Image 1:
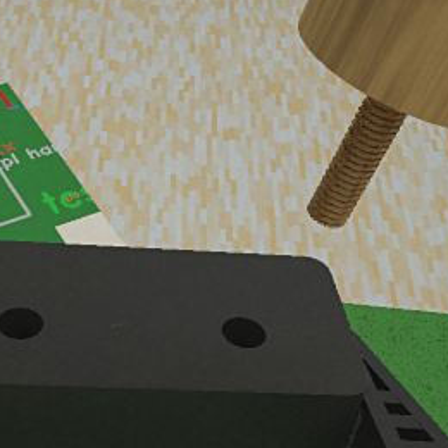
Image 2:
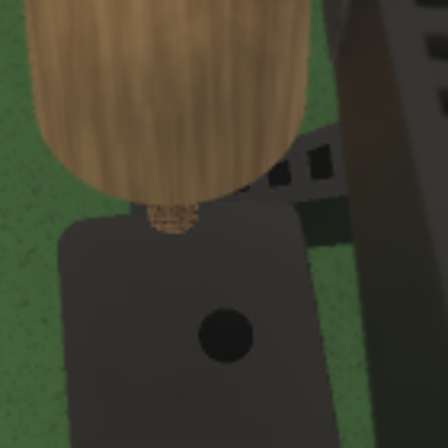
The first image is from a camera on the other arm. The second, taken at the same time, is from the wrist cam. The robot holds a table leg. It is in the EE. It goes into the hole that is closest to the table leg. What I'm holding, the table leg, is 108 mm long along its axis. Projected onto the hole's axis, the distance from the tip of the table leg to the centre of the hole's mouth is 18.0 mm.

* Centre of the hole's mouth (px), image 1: (243, 332)
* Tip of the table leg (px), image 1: (325, 216)
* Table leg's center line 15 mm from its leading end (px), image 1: (377, 122)
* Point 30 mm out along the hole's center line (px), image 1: (292, 156)
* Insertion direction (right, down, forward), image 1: [-0.11, 0.71, 0.69]
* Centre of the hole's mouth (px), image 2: (226, 335)
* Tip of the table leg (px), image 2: (173, 213)
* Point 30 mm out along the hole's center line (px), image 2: (229, 238)
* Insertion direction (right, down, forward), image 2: [0.01, 0.60, 0.80]
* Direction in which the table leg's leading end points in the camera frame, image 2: [0.01, 0.73, 0.69]
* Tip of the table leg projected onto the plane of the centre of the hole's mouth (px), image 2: (175, 271)
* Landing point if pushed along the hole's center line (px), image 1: (294, 311)
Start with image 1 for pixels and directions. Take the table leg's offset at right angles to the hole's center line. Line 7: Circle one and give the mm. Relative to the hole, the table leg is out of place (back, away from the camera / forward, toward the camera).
Back, away from the camera, 8.1 mm
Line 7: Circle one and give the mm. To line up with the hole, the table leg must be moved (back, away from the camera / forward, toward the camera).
Forward, toward the camera, 8.1 mm
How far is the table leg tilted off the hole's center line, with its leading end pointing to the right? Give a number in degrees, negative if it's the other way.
-9.7
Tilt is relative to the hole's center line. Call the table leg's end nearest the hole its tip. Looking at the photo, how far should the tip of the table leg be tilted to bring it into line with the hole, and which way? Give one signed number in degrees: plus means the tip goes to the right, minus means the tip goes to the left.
9.7°
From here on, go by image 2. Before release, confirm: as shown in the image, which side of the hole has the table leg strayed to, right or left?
Left
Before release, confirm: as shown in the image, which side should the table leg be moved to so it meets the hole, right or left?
Right
